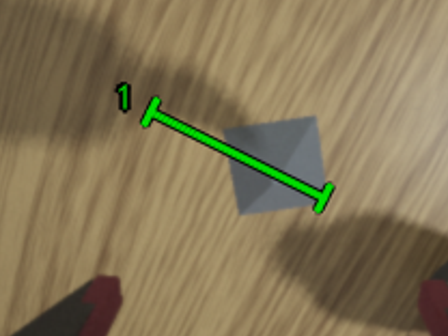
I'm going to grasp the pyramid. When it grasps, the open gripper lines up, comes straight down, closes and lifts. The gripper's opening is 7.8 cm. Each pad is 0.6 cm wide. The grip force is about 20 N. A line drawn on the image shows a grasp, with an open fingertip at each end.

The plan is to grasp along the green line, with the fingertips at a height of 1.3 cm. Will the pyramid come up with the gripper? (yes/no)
no
